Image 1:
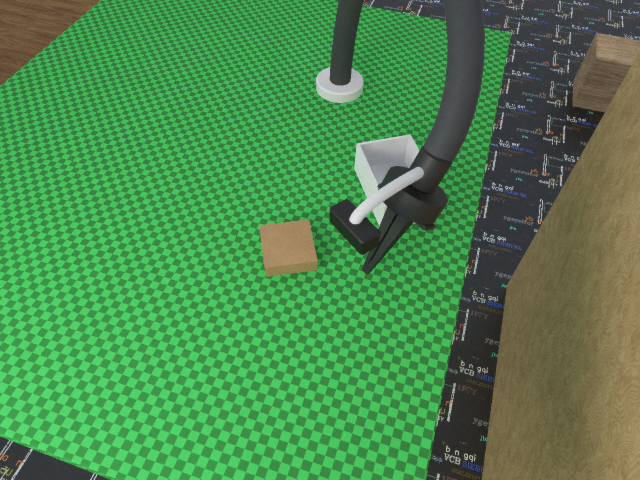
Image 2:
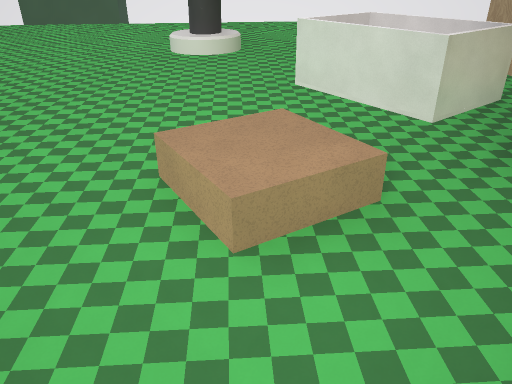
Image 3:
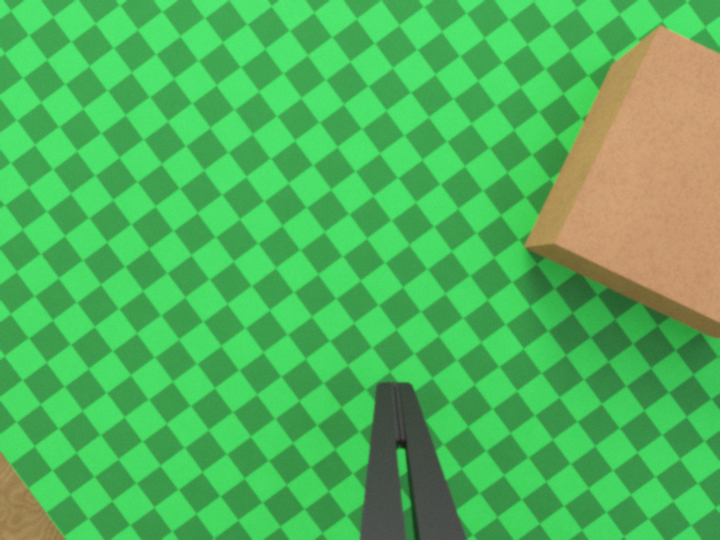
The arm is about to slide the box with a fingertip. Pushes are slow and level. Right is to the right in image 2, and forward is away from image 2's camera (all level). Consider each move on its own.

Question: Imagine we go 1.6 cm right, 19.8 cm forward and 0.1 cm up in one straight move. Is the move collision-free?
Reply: No.

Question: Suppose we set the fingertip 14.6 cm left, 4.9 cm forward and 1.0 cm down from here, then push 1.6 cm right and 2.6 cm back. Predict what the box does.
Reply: It slides along with almost no turn.

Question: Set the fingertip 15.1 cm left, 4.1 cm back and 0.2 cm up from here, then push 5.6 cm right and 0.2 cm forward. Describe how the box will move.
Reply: It slides, and turns counterclockwise by about 40° (seen from above).

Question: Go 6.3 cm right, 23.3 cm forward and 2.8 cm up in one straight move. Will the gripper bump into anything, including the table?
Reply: Yes

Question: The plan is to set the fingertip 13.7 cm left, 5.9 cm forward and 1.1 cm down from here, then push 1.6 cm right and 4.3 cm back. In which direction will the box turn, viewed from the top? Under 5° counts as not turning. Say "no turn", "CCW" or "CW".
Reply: no turn

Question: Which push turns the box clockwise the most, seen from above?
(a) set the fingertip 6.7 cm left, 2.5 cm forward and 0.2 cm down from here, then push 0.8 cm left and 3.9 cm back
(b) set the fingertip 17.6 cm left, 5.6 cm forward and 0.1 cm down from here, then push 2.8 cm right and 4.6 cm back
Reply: (a)

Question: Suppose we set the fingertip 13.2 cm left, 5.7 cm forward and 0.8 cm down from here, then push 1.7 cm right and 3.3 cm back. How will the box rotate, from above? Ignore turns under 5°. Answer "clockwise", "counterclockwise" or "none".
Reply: clockwise

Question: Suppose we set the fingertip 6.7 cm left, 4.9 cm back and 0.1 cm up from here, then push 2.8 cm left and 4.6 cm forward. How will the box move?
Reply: It slides, and turns counterclockwise by about 20° (seen from above).
